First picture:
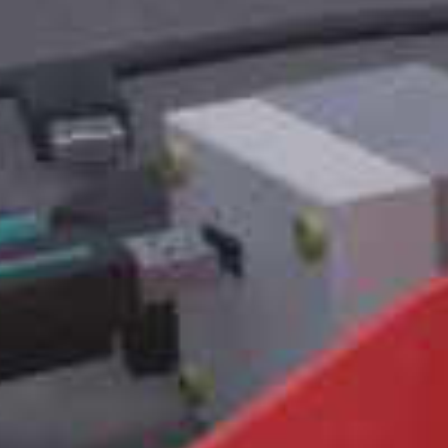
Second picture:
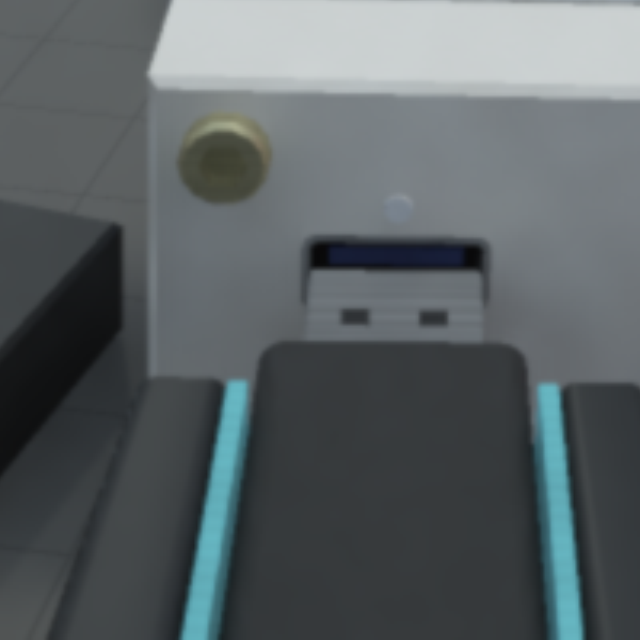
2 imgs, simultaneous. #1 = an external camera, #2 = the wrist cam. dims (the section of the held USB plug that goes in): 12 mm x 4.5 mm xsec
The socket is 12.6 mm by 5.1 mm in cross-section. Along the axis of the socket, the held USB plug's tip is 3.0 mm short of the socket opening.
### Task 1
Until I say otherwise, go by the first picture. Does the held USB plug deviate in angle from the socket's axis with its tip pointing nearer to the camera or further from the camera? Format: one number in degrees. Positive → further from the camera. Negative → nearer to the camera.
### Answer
0.1
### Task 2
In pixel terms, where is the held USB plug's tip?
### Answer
(201, 254)
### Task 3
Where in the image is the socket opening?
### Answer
(222, 250)
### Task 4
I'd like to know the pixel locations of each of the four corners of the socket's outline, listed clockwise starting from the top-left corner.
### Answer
(202, 221), (241, 243), (244, 280), (204, 257)
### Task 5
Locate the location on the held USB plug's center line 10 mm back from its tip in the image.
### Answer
(131, 270)
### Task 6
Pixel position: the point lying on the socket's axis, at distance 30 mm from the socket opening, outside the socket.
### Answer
(6, 295)
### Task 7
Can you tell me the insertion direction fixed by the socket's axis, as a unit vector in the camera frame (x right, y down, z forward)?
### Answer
[0.85, -0.14, 0.52]
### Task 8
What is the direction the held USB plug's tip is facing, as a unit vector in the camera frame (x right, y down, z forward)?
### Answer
[0.84, -0.14, 0.52]
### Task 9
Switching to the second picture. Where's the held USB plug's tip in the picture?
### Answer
(394, 297)
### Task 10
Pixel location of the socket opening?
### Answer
(395, 273)
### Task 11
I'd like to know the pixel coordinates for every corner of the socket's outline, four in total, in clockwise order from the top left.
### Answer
(309, 241), (484, 243), (481, 305), (307, 303)
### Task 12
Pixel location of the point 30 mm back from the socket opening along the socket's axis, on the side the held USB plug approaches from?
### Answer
(384, 577)
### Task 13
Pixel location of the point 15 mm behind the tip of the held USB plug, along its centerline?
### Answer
(390, 438)
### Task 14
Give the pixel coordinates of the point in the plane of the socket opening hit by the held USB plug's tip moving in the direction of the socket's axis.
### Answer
(395, 273)
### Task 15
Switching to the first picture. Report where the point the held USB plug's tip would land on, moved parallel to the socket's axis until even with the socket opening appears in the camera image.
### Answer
(222, 250)
